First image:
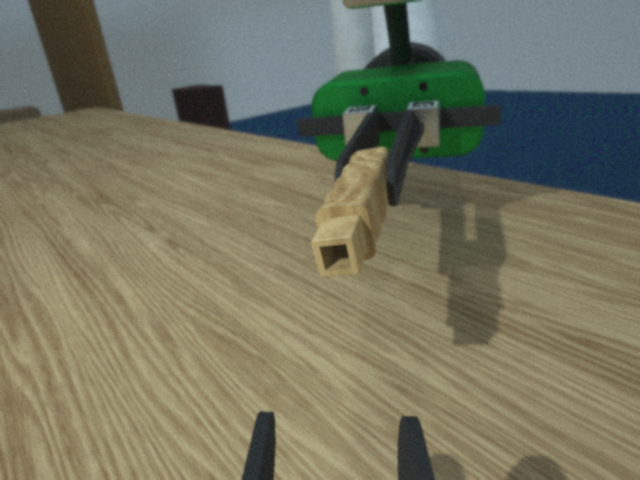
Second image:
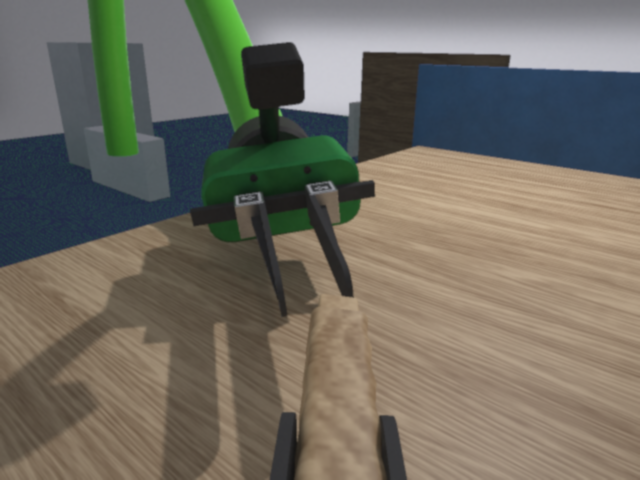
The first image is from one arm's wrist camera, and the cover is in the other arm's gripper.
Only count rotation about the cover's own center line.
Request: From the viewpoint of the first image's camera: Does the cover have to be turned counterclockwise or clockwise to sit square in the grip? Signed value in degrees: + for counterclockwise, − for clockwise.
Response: -7

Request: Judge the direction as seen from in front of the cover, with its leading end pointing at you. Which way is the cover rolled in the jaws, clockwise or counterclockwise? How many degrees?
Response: 7° counterclockwise
